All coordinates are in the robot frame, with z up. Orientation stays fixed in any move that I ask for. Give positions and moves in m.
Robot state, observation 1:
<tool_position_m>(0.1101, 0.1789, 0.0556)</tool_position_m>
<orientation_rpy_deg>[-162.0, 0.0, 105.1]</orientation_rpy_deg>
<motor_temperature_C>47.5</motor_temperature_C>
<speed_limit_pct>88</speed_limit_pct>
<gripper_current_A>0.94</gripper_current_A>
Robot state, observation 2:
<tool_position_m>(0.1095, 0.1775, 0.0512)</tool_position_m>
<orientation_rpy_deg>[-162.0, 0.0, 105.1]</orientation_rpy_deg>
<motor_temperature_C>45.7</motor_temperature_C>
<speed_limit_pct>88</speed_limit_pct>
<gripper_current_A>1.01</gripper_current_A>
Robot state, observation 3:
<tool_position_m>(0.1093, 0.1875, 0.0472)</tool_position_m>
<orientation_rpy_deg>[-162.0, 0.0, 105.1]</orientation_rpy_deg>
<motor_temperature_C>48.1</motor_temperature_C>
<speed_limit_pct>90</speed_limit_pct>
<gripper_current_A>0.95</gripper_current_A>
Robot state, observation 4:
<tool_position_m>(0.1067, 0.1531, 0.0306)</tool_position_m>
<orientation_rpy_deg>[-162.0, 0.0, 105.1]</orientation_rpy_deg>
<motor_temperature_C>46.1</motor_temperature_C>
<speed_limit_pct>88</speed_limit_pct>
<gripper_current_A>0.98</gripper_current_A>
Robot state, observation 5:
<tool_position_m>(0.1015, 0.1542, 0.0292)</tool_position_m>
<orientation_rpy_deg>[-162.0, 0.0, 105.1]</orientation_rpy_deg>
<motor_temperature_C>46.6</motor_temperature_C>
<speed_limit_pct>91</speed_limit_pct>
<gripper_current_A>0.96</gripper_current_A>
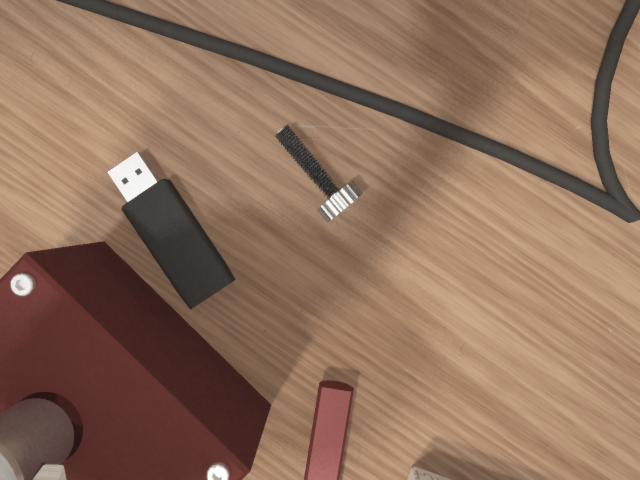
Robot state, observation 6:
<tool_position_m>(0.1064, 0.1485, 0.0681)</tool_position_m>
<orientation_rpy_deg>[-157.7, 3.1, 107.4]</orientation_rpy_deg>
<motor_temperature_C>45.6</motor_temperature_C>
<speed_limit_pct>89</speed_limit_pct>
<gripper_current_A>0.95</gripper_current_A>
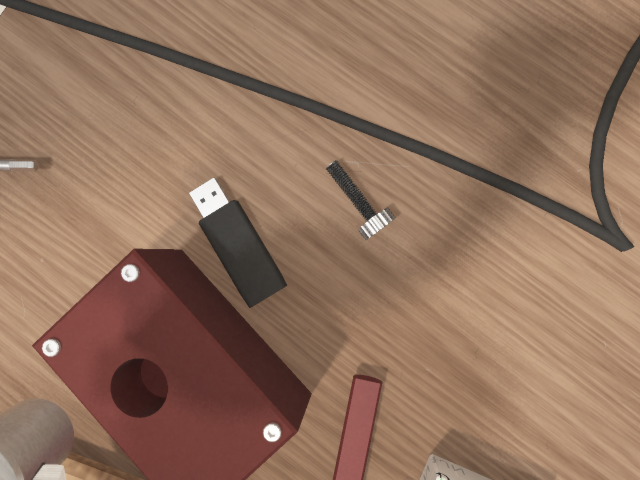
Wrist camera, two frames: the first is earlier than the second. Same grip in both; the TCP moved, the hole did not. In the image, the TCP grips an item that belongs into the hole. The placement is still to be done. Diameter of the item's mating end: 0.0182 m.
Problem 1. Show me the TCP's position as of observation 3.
(0.1093, 0.1875, 0.0472)

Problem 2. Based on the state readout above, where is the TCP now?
(0.1064, 0.1485, 0.0681)

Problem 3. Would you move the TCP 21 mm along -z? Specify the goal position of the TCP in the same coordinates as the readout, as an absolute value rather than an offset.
(0.1064, 0.1485, 0.0471)

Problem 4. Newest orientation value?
[-157.7, 3.1, 107.4]
